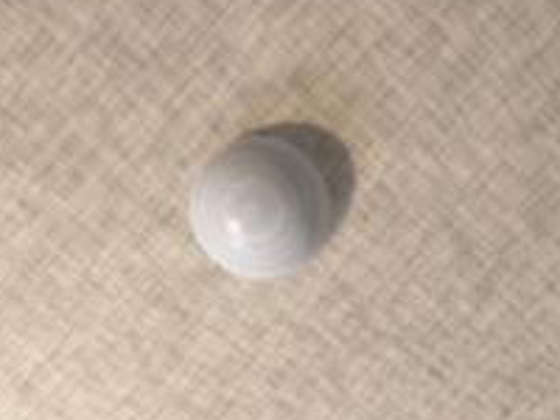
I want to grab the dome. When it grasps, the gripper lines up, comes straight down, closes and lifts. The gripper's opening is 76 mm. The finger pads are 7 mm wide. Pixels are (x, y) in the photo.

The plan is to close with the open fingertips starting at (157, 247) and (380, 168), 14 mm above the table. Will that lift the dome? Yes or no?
No
